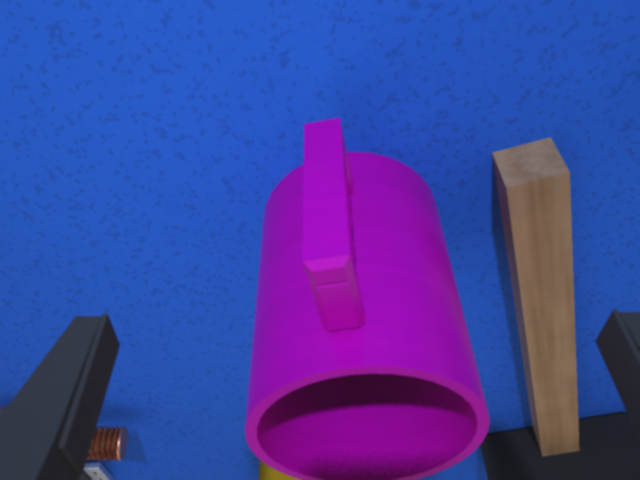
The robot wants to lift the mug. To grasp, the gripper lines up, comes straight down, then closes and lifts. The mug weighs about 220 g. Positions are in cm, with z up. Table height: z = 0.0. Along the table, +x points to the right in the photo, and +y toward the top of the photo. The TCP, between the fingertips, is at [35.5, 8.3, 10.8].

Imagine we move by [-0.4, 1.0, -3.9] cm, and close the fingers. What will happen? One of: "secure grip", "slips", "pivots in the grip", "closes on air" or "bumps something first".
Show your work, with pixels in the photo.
Open fingertips: [126, 177] and [543, 176]
Their height above the table: 6.9 cm
Way in: clear.
Between the pads: nothing. They close 0.8 cm to the side of it.
Answer: closes on air

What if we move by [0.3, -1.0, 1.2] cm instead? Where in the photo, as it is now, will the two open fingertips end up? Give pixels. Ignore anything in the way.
[126, 405] and [624, 400]

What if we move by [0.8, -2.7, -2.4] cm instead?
[189, 319] and [566, 316]
